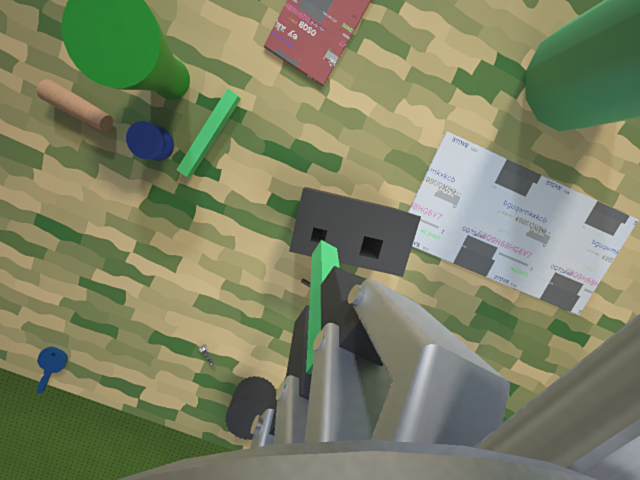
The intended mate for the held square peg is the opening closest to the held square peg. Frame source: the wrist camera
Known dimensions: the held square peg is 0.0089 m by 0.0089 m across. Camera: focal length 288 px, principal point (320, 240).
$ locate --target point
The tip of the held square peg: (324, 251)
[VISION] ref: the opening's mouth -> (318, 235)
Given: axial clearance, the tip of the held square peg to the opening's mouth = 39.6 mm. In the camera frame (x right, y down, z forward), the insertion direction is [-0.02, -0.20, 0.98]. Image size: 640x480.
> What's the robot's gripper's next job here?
Tilt the held square peg's tail end 12° up in the image, pivoting on its tip. Twist it 18° counterclockwise, as seen from its tail end. Move the held square peg 2.1 mm left and 0.5 mm up in the image. Then push it straight in.
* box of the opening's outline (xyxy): [310, 227, 327, 244]
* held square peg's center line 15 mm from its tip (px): (324, 265)
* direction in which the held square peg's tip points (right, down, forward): [0.00, -0.39, 0.92]
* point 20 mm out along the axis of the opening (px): (319, 242)
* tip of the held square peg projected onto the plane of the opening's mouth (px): (322, 236)
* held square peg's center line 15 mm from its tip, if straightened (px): (325, 259)
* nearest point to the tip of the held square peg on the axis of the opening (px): (320, 250)
